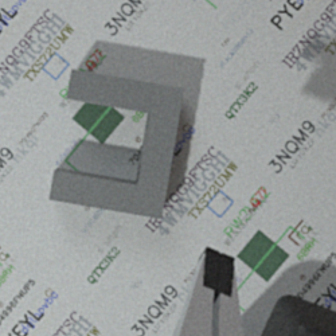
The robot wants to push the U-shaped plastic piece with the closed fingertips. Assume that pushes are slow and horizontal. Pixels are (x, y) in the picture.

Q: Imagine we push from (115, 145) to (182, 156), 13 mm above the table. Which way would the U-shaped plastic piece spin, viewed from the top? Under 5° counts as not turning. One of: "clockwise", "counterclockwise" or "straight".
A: straight
